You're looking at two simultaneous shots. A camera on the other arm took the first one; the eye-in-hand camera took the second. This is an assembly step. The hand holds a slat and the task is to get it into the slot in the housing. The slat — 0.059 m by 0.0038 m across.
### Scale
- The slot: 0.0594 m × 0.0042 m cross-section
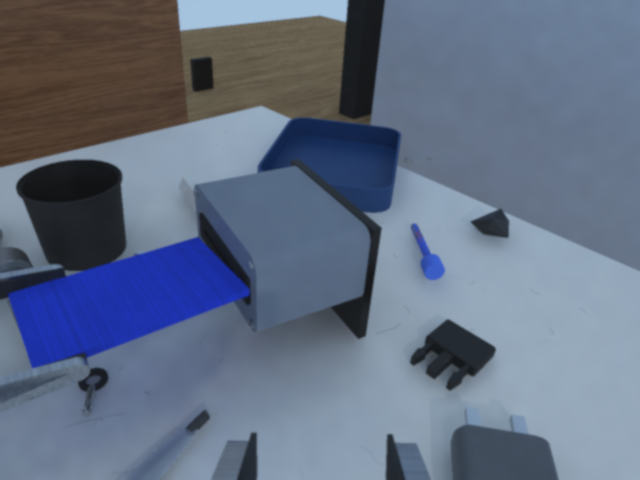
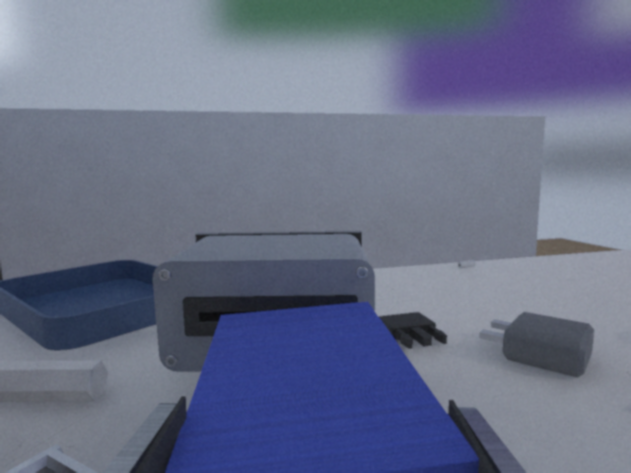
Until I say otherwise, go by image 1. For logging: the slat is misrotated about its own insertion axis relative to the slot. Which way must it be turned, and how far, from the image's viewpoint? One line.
clockwise 3 degrees
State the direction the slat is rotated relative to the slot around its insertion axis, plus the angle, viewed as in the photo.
counterclockwise, 3°
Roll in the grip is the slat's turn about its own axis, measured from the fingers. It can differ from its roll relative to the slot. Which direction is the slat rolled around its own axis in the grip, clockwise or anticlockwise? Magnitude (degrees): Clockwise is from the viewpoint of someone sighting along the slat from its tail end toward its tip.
4 deg anticlockwise
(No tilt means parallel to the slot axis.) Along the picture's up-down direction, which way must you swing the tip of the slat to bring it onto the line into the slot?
Downward
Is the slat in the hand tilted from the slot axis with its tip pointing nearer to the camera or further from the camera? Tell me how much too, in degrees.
5 deg further
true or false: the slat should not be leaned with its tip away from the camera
true
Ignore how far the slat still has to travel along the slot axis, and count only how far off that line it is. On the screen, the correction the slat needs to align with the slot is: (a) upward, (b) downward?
(a) upward
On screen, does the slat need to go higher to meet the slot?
Yes
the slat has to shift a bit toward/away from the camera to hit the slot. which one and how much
away, 10.2 mm
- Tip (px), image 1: (222, 263)
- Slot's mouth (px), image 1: (221, 255)
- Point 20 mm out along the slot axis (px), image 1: (185, 265)
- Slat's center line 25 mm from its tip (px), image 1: (176, 279)
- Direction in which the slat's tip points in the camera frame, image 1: [0.81, -0.28, 0.52]
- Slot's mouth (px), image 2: (270, 316)
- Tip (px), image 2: (295, 312)
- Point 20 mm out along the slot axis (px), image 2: (264, 335)
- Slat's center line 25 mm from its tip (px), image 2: (299, 337)
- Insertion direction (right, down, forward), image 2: [0.01, -0.16, 0.99]
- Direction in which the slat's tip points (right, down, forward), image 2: [-0.10, -0.16, 0.98]
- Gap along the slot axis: 0.33 cm
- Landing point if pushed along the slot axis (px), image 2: (296, 310)
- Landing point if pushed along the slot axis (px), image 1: (228, 262)
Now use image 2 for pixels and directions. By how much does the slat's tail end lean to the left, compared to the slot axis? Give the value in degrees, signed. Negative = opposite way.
-6
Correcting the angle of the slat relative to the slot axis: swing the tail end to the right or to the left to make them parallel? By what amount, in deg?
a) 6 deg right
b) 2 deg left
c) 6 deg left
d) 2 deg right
c
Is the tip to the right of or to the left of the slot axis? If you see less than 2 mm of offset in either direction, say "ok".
Right
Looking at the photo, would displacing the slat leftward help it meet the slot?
Yes
